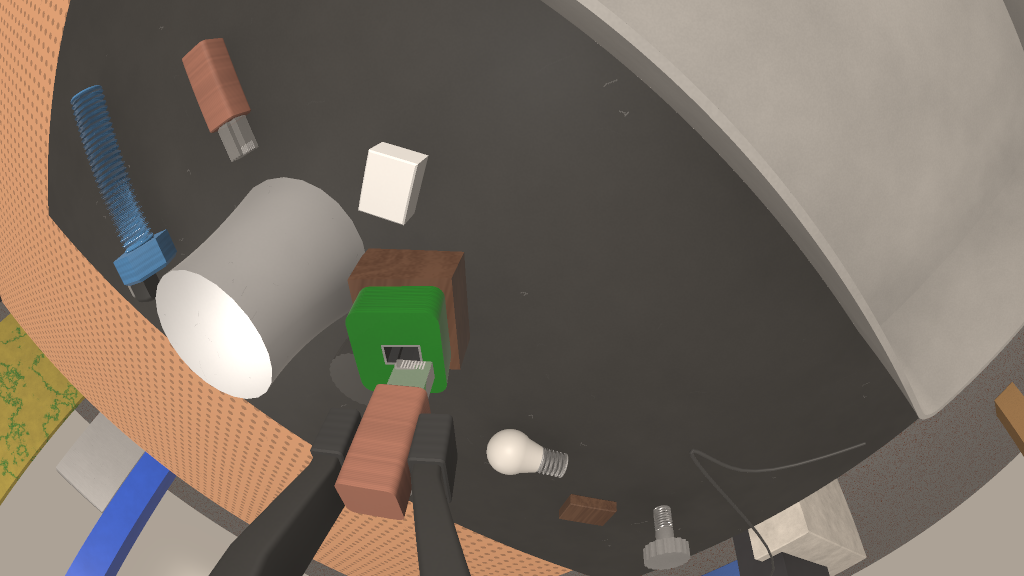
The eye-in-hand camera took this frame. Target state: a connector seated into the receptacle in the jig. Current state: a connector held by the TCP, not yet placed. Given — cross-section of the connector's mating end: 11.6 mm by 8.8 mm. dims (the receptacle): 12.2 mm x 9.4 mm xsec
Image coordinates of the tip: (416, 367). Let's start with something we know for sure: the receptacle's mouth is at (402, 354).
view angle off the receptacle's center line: 42°
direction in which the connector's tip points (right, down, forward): [0.06, -0.52, 0.85]
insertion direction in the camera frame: [-0.03, -0.52, 0.85]
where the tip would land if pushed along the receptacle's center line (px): (420, 348)
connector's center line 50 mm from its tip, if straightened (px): (387, 503)
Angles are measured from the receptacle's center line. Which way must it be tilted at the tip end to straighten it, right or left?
left
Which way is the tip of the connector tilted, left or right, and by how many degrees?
Right, 5 degrees
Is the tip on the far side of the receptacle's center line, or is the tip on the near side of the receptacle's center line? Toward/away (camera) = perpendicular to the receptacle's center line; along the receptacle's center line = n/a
near side
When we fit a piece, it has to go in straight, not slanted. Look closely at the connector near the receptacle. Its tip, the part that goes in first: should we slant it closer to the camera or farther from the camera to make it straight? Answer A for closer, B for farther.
B
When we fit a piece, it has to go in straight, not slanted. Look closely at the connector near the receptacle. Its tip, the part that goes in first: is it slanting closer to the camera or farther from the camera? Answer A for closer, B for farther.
A
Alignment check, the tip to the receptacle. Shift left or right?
left
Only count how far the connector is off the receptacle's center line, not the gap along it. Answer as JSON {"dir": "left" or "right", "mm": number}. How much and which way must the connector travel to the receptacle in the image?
{"dir": "left", "mm": 5.6}
